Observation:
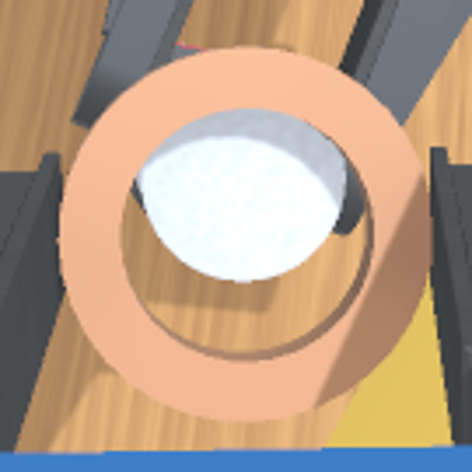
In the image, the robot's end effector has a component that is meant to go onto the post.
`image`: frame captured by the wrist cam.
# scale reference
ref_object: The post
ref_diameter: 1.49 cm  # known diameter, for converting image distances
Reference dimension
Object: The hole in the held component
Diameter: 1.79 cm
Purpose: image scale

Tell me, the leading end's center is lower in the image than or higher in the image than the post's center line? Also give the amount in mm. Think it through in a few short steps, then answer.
Leading end at (243, 228), post at (244, 179)
Gap along the axis ≈ 1.1 mm
Pushed straight on, it lands at (242, 227)
Its miss has a component of 48.0 px down in the image
Scale that way ≈ 13.71 px/mm
Offset = 48.0 / 13.71 = 3.5 mm
Answer: lower, 3.5 mm
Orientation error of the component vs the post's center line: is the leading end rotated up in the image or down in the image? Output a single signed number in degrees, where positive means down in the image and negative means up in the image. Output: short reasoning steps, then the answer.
Leading end at (243, 228)
10 mm back along its center line: (255, 244)
If it were straight, that would be at (255, 244)
The difference has a component of 0.0 px down in the image
At about 14.85 px/mm, that's 0.0 / 14.85 = 0.0 mm
Its rear end leans asin(0.0 / 10) = 0° that way
Answer: 0
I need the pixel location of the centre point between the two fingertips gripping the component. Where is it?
(247, 215)
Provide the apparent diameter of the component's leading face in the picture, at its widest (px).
366 px
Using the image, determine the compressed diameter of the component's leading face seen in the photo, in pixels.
359 px
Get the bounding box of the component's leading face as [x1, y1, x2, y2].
[60, 47, 422, 409]
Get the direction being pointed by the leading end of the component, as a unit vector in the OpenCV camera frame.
[-0.13, -0.04, 0.99]
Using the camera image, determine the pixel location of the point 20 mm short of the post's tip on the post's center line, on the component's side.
(270, 205)
